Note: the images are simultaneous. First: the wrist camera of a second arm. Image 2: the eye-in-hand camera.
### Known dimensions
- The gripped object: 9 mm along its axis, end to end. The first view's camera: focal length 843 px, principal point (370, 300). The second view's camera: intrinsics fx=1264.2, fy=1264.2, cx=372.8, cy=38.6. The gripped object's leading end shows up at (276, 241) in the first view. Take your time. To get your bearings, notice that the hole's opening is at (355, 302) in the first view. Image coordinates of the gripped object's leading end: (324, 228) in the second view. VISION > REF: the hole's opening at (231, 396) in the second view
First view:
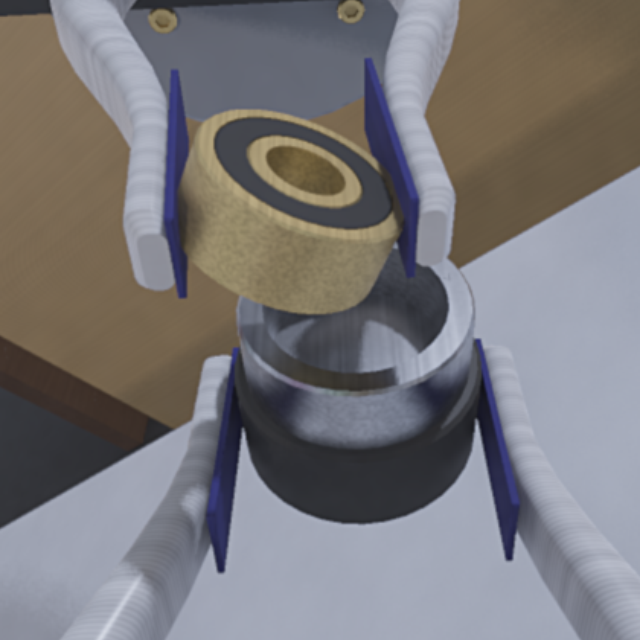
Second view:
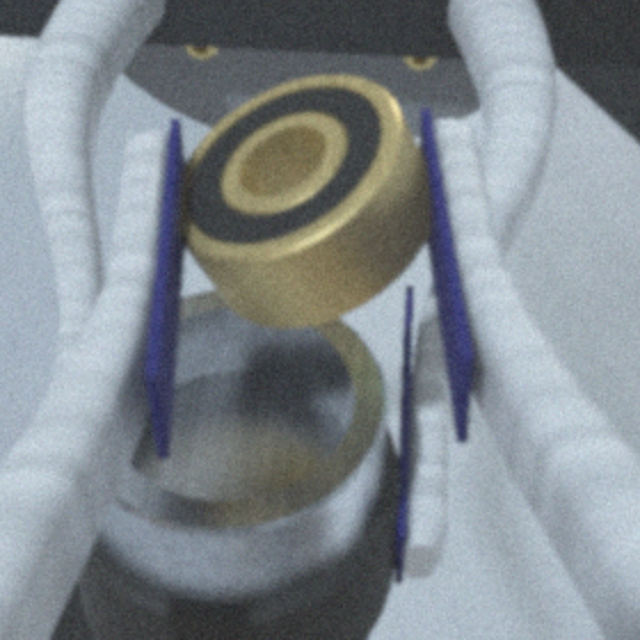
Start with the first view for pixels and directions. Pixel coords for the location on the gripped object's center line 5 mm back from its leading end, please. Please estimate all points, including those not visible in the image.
(292, 201)
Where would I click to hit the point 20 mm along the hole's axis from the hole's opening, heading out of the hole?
(350, 162)
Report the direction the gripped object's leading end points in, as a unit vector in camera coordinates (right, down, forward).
[-0.39, 0.74, 0.55]
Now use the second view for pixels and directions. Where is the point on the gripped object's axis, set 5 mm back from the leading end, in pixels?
(301, 190)
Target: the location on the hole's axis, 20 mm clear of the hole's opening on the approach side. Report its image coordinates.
(224, 231)
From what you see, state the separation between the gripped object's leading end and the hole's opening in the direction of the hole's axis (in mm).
15.2
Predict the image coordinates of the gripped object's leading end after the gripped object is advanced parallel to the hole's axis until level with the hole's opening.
(323, 348)
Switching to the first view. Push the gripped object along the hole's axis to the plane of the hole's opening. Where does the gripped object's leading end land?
(288, 344)
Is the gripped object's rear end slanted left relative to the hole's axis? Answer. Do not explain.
No
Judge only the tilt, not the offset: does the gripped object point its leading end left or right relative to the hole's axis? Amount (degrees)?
24 deg left
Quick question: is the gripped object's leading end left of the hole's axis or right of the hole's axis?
Left
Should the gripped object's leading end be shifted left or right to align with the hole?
Right
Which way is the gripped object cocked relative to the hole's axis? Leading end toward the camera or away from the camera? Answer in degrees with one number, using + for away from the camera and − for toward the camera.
-4
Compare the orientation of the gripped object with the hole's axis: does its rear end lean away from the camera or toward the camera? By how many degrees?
4 deg away
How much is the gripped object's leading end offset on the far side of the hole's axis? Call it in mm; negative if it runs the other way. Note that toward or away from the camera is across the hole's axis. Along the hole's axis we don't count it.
-6.0
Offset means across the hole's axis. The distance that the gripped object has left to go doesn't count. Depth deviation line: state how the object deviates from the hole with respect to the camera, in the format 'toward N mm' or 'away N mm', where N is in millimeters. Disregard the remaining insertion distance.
toward 6.0 mm
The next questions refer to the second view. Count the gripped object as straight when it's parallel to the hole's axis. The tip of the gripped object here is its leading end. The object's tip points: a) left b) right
b
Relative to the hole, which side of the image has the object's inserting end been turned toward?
Right
